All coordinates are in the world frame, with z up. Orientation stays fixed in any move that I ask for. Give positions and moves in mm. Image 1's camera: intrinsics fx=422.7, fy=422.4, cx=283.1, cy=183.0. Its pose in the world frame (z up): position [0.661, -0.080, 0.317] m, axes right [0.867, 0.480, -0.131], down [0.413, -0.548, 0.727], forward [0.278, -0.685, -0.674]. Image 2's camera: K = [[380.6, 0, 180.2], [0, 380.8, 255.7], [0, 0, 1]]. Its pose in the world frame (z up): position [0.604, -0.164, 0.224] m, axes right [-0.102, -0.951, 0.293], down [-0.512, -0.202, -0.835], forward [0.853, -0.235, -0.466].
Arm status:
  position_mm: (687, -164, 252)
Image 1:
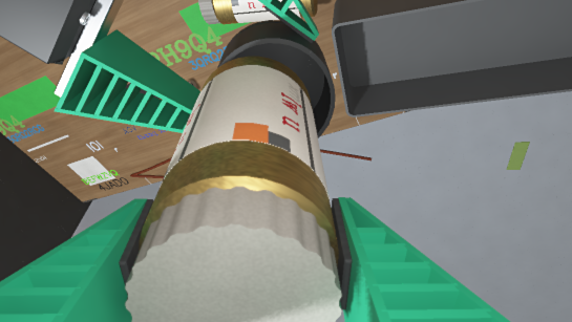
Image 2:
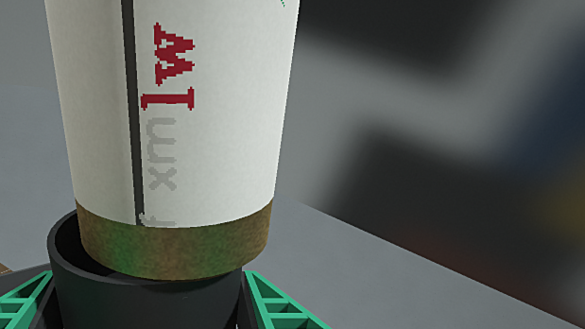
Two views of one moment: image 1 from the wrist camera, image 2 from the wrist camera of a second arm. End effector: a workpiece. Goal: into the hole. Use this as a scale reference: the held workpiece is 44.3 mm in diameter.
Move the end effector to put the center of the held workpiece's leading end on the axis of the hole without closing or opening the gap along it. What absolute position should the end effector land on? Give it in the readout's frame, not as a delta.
(691, -158, 250)

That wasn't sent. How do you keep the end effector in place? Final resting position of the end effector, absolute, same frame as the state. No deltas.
(687, -164, 252)
